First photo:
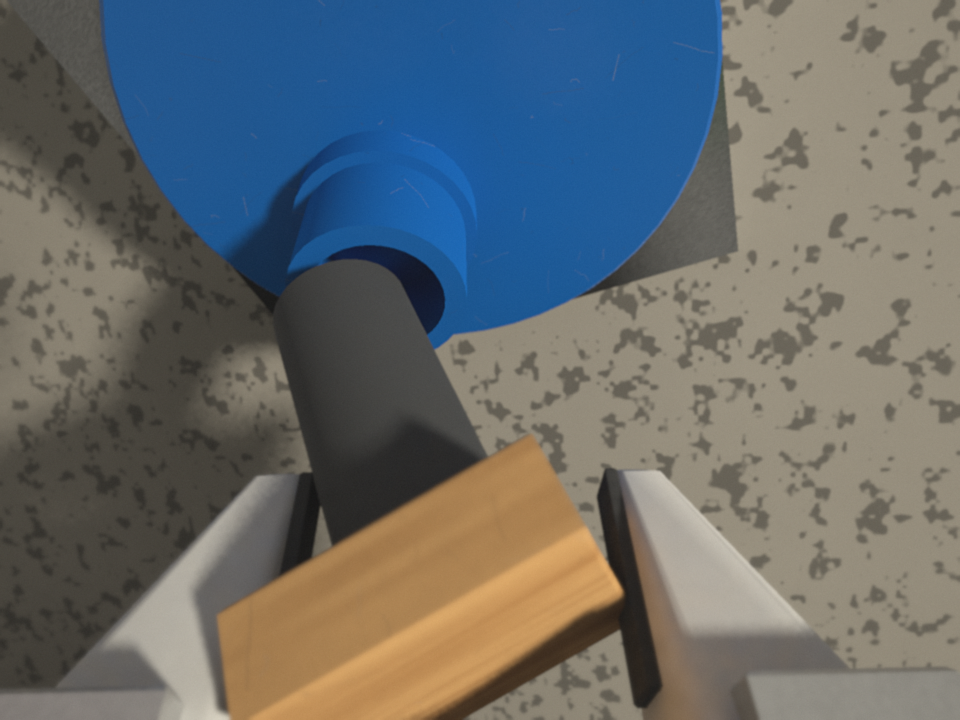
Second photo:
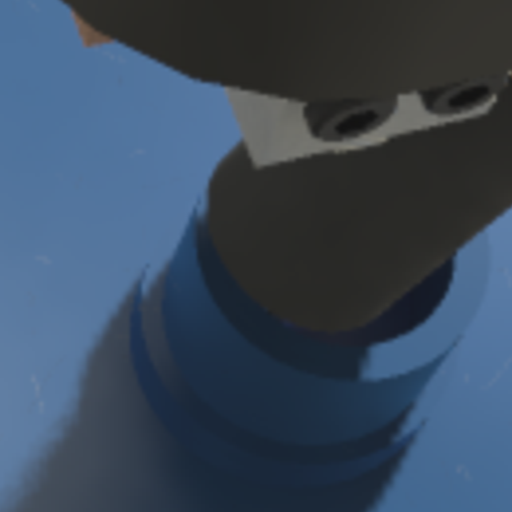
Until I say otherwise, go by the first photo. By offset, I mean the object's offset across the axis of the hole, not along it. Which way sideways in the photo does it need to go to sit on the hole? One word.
right
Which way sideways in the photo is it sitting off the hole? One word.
left
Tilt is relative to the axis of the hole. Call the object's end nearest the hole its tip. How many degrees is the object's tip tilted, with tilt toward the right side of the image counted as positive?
-20°
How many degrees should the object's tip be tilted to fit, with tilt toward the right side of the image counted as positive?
20°
